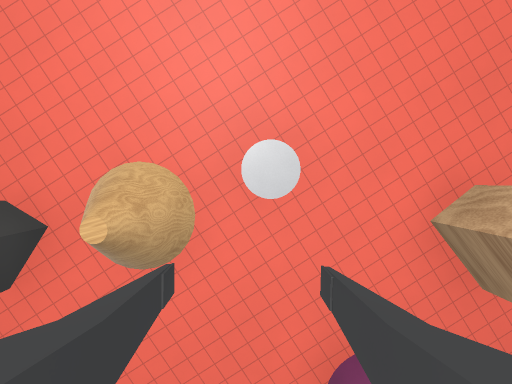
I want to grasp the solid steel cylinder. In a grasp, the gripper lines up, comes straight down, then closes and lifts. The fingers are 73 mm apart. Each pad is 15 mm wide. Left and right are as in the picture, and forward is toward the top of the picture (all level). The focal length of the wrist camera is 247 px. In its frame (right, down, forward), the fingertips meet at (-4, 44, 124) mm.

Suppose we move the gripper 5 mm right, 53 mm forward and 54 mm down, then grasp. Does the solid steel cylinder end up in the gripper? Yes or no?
Yes

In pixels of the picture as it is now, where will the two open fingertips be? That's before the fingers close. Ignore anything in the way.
(203, 174) and (306, 176)

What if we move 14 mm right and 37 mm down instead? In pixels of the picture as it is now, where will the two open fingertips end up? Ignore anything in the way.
(213, 255) and (325, 257)

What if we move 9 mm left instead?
(155, 278) and (302, 280)

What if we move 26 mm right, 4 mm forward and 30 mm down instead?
(231, 252) and (347, 254)

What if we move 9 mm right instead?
(193, 277) and (339, 280)

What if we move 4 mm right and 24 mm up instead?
(165, 300) and (345, 303)

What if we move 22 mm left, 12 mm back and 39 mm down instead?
(159, 272) and (270, 274)
